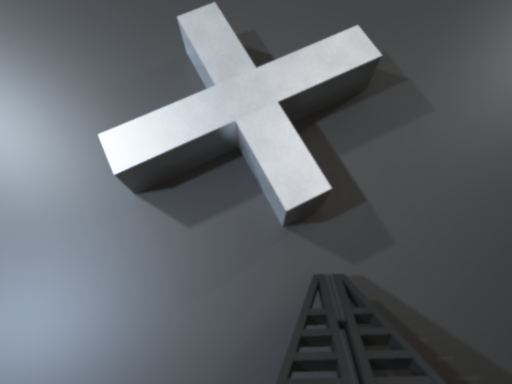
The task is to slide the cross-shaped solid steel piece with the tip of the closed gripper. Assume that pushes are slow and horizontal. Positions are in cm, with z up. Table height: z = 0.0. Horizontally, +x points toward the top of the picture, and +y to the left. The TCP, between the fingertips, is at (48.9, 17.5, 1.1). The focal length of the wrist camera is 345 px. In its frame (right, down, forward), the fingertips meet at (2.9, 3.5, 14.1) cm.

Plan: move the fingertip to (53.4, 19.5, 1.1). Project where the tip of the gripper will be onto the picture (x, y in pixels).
(278, 177)

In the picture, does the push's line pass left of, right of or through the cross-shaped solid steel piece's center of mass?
Through it

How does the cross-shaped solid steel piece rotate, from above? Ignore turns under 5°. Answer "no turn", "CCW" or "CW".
no turn

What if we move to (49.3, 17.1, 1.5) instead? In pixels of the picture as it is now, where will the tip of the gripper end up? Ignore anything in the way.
(340, 266)

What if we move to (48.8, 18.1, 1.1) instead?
(315, 280)
